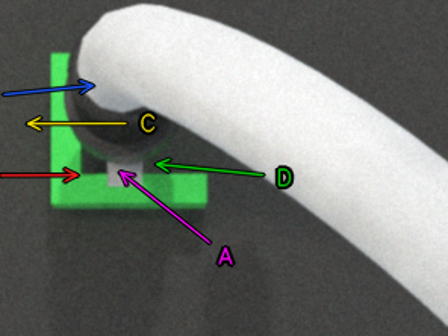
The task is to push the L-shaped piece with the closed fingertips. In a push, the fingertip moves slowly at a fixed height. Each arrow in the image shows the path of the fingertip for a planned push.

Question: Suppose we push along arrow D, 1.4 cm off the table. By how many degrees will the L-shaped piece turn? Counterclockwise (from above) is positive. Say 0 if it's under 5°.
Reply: 0
